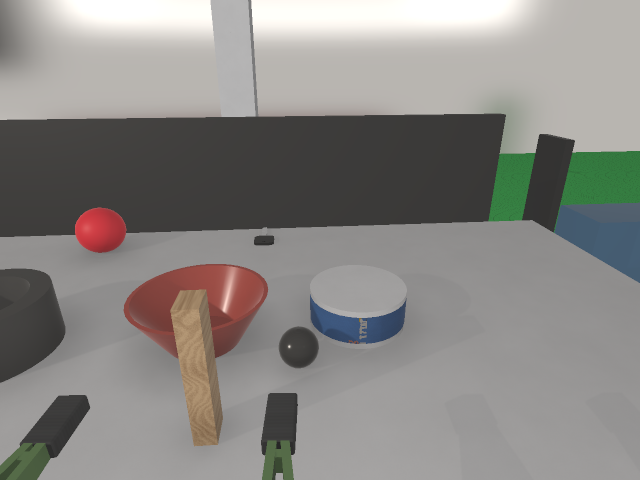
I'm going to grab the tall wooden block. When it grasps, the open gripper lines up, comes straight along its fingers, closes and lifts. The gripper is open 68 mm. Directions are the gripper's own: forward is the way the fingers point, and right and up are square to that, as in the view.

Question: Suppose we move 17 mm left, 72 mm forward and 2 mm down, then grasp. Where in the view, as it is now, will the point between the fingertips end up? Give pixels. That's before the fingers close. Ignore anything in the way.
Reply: (191, 304)

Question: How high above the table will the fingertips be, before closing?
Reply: 91 mm

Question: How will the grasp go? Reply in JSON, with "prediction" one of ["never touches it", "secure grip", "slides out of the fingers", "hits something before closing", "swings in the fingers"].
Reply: {"prediction": "secure grip"}

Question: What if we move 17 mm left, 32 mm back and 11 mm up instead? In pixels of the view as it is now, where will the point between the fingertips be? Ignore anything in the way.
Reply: (82, 453)

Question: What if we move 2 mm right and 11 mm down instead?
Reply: (187, 421)
